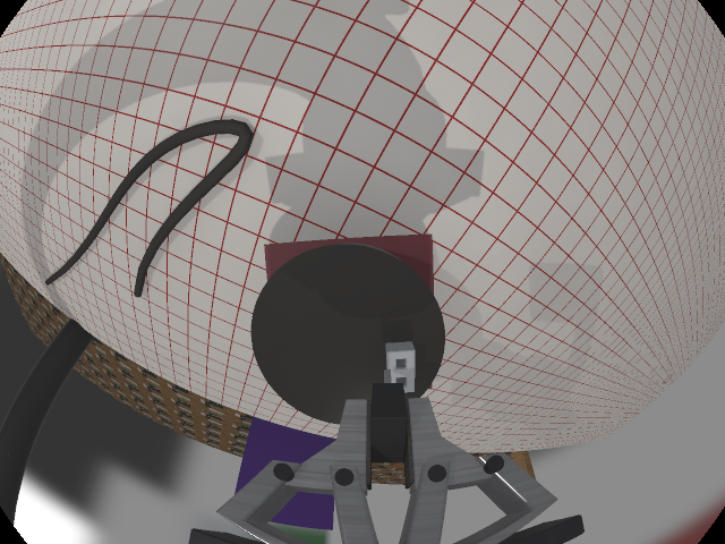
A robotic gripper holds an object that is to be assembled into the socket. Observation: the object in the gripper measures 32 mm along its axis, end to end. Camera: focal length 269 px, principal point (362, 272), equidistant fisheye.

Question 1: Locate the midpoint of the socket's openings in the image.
(401, 373)
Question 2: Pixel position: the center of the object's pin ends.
(387, 382)
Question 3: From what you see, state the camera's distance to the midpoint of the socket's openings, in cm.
10.4 cm
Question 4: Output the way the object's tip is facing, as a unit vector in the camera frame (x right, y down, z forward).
[0.07, -0.12, 0.99]
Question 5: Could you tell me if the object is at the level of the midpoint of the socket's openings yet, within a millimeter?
no
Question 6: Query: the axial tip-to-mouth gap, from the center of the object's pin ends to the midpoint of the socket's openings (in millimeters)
5 mm
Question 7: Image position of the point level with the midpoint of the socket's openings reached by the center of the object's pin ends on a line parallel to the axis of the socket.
(386, 375)
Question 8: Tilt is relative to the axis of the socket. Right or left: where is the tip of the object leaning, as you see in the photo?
right
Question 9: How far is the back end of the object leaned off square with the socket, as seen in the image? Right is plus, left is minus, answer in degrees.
-2°
